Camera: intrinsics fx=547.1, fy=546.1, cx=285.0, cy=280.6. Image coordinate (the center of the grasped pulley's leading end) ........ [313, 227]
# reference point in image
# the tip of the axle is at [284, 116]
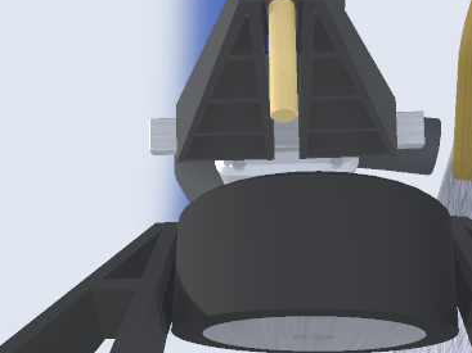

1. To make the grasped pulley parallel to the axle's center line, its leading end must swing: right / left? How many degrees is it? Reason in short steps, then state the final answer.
Leading end at [313, 227]
10 mm back along its center line: [313, 290]
If it were straight, that would be at [315, 290]
The difference has a component of 2.2 px left
At about 6.66 px/mm, that's 2.2 / 6.66 = 0.3 mm
Its back end leans asin(0.3 / 10) = 2° that way, so its leading end points right
Final answer: 2° left

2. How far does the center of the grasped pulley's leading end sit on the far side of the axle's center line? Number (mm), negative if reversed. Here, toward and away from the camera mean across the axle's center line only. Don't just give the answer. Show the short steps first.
Leading end at [313, 227], axle at [284, 116]
Gap along the axis ≈ 26.7 mm
Pushed straight on, it lands at [307, 78]
Its miss has a component of 36.2 px to the near side
Scale that way ≈ 3.28 px/mm
Offset = 36.2 / 3.28 = 11.0 mm
Final answer: -11.0
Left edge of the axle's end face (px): [270, 116]
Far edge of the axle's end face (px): [284, 123]
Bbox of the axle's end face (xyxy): [270, 108, 297, 123]
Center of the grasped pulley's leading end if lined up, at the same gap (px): [287, 250]
